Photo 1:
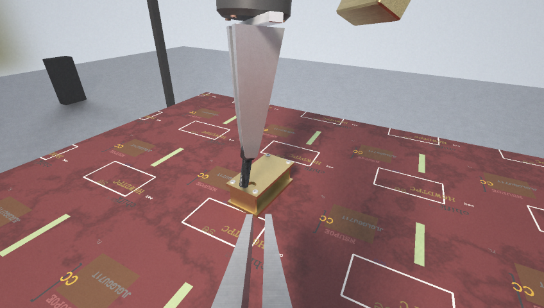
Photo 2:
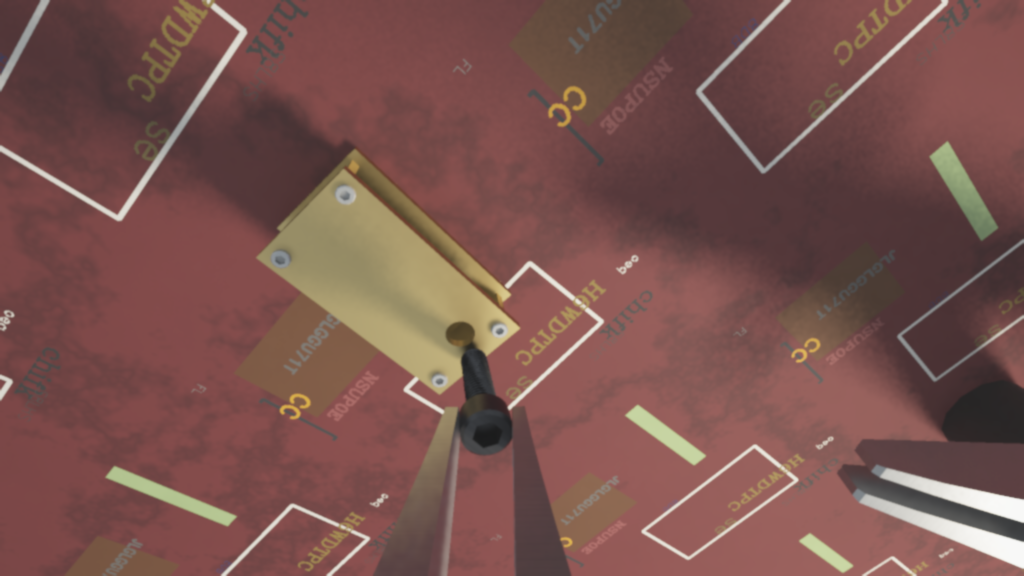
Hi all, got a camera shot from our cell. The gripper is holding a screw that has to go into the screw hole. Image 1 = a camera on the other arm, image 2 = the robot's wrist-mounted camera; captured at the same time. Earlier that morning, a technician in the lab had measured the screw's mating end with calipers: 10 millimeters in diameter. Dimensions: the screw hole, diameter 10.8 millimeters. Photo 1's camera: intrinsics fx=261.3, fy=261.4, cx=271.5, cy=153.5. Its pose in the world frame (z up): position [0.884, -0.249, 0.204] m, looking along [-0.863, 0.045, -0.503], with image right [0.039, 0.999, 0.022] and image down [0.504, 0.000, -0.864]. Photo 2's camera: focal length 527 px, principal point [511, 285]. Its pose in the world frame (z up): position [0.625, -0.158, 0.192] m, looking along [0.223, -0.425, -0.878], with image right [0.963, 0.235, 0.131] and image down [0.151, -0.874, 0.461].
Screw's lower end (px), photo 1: [243, 185]
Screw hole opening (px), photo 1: [251, 184]
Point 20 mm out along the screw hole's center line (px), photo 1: [251, 169]
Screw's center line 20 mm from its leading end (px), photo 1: [245, 170]
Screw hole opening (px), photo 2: [460, 334]
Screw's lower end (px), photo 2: [473, 359]
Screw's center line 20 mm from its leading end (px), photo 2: [478, 387]
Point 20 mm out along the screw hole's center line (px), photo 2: [463, 367]
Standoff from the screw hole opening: 3.5 mm
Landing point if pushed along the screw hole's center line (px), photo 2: [473, 354]
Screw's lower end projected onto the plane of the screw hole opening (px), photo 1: [243, 188]
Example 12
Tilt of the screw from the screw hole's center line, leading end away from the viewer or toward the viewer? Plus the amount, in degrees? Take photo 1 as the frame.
0°
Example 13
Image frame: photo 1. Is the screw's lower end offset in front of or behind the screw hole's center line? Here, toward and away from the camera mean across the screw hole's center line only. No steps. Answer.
In front
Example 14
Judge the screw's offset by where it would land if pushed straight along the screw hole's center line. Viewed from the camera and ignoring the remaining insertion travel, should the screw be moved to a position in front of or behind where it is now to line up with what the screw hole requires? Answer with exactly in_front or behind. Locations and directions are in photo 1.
behind
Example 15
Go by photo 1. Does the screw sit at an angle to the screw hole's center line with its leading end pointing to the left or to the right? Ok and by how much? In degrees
8° left
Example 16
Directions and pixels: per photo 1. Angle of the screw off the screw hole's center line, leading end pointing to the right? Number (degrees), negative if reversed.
-8
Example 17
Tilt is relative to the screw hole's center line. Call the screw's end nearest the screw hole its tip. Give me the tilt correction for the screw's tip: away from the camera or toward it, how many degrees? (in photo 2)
Toward the camera, 8°
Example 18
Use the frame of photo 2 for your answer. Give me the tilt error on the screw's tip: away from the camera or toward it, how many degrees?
Away from the camera, 8°
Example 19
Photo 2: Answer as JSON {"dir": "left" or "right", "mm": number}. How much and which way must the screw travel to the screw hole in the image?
{"dir": "left", "mm": 4.0}
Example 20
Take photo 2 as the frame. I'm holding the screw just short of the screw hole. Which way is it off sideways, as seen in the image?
Right.
